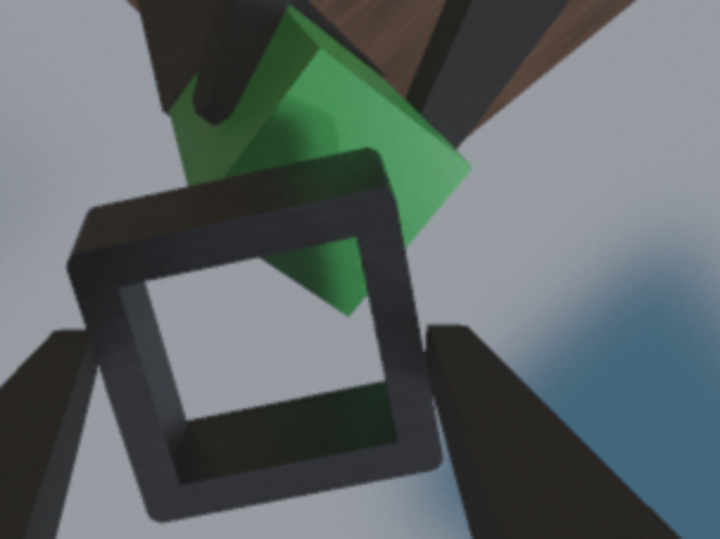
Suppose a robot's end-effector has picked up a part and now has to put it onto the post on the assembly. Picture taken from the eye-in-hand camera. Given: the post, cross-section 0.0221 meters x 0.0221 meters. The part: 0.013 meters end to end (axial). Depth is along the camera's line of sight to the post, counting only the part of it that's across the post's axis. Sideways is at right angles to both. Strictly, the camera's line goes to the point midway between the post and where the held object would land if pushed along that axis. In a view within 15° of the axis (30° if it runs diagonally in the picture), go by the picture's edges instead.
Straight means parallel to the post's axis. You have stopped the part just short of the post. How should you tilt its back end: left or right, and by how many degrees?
Right, 7°
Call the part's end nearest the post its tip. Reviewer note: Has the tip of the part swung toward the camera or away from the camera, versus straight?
The tip has swung 3° away from the camera.
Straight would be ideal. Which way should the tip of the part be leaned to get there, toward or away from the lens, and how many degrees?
Toward the lens, 3°
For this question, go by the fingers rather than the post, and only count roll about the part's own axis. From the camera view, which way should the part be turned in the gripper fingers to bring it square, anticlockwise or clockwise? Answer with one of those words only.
clockwise
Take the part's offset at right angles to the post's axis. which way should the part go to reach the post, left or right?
right
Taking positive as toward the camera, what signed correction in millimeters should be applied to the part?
+7 mm
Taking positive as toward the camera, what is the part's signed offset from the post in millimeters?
-7 mm
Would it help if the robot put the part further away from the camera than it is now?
No
